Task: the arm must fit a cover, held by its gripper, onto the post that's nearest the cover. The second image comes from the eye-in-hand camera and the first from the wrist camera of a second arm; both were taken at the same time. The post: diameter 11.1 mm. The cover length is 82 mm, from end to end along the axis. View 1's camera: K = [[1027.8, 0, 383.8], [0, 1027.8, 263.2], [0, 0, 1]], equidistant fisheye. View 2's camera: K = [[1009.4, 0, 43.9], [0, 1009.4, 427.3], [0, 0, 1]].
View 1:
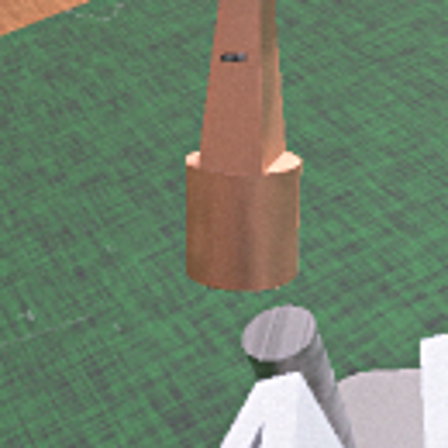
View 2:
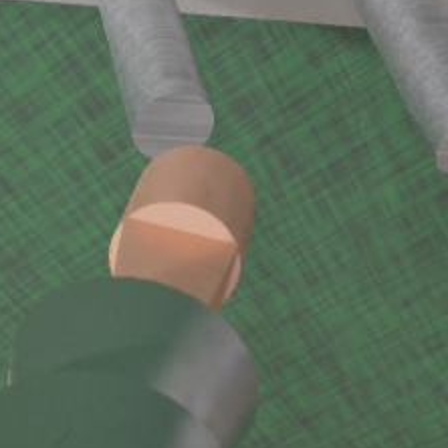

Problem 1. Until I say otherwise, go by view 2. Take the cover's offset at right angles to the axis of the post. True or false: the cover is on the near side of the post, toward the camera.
False

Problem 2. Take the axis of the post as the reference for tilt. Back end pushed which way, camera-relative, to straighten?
Away from the camera.

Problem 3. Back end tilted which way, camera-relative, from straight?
Toward the camera.

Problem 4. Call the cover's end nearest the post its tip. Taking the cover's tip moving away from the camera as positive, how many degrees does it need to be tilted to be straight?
-21°

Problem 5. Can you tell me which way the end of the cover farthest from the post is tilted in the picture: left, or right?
Left

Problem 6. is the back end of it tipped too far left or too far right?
left
